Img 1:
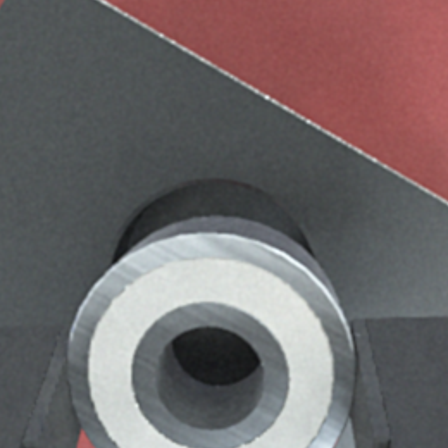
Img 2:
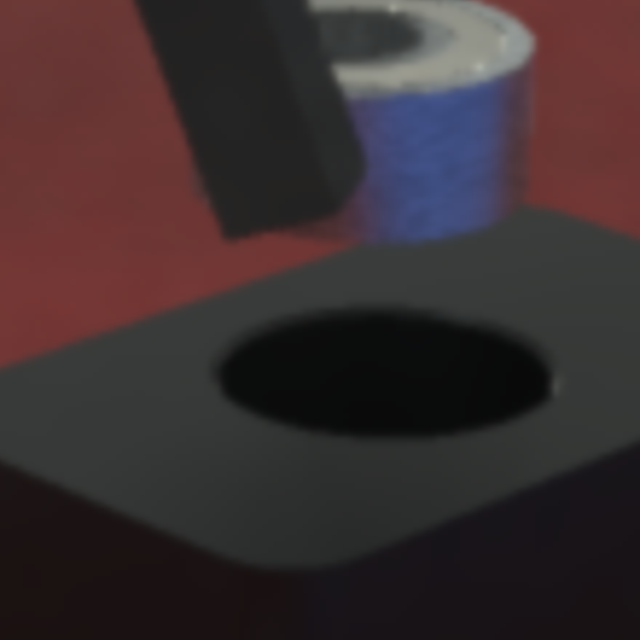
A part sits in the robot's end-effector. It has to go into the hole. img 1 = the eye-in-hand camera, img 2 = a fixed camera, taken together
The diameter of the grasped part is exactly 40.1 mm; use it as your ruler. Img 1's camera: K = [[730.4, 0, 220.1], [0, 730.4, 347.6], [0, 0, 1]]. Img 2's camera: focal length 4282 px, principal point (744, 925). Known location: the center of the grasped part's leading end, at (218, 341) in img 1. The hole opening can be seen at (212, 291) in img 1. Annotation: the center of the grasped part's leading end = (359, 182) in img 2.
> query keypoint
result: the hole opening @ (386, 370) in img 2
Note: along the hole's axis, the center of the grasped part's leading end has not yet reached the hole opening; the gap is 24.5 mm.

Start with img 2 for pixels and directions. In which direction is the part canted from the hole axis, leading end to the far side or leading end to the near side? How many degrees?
Near side, 0.1 deg

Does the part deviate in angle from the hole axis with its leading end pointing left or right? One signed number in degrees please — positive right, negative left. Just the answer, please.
0.0

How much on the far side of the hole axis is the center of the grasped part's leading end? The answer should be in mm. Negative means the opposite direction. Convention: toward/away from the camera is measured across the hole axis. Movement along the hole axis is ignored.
-2.0

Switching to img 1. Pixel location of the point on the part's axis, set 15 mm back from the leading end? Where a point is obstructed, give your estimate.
(211, 372)

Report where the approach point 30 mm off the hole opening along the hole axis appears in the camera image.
(198, 335)

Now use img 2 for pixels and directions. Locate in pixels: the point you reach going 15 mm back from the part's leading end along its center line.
(360, 59)

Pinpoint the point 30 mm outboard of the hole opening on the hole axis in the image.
(387, 132)

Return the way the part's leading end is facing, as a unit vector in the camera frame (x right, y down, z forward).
[-0.05, 0.87, 0.49]

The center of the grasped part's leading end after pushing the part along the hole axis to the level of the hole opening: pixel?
(359, 376)

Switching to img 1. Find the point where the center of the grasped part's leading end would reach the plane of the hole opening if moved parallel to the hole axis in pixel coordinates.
(227, 305)
